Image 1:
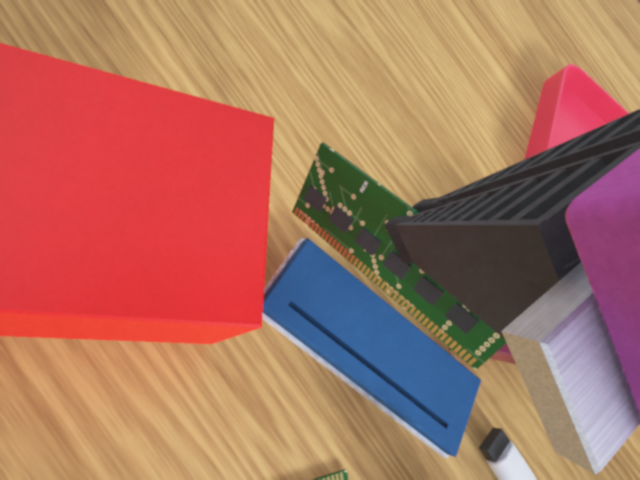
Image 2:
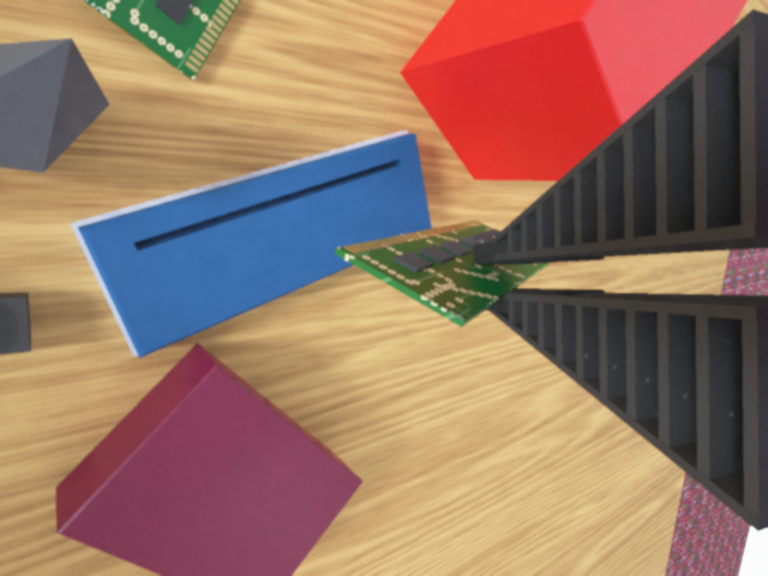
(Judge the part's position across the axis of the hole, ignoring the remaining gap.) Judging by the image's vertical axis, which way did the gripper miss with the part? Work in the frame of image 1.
Up
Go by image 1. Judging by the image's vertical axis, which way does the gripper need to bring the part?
Down
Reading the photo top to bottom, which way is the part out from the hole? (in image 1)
Toward the top
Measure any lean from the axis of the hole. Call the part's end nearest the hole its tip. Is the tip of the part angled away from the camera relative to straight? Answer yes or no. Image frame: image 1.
no
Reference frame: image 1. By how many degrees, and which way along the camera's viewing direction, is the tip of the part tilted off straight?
7.6° toward the camera
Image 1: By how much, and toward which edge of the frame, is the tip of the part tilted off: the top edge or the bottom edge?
30.0° toward the bottom edge
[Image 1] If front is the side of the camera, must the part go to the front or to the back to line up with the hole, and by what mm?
To the back, 8.2 mm.
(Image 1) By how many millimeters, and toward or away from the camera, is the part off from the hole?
8.2 mm toward the camera.
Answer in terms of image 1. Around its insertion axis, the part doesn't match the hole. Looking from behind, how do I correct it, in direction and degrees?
Counter-clockwise by 19.9°
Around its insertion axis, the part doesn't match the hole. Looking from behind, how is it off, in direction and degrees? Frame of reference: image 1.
Clockwise by 19.9°
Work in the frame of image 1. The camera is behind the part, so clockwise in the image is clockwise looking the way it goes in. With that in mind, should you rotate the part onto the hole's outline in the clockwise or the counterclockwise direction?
Rotate it in the counterclockwise direction.
